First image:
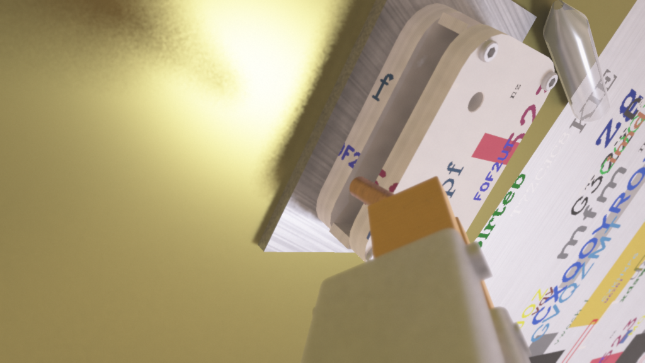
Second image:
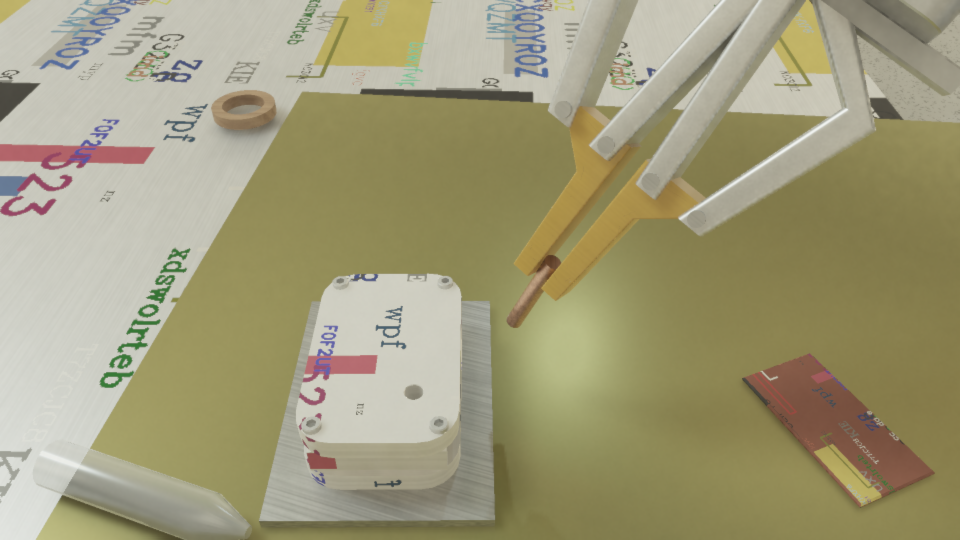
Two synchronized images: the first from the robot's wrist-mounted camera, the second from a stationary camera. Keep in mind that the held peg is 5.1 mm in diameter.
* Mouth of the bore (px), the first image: x=476, y=102
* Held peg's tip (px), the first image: x=359, y=186
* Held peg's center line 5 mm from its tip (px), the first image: x=369, y=193
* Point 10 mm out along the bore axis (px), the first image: x=506, y=119
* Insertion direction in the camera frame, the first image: [-0.59, -0.52, 0.62]
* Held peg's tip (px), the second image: x=513, y=321
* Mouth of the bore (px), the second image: x=413, y=391
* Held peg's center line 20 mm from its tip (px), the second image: x=537, y=286
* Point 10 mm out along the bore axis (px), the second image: x=412, y=368
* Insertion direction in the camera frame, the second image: [0.00, 0.76, 0.65]
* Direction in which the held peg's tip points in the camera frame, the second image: [-0.31, 0.58, 0.76]
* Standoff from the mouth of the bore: 2 mm
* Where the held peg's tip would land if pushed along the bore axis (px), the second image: x=513, y=326
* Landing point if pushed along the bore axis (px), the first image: x=353, y=182
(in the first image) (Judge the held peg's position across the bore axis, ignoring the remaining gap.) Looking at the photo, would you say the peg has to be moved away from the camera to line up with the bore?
Yes
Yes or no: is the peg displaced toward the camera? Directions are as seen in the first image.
Yes
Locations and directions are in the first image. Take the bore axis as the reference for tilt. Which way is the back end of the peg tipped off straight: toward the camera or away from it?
The back end is tipped toward the camera.
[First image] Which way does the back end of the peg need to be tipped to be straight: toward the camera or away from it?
The back end needs to be tipped away from the camera.
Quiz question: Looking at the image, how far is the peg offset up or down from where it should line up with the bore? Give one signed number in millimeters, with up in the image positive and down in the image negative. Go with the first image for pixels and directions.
-33 mm
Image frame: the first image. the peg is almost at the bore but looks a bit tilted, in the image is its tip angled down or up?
its tip is angled down.
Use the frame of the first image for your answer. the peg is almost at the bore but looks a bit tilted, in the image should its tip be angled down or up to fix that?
its tip should be angled up.
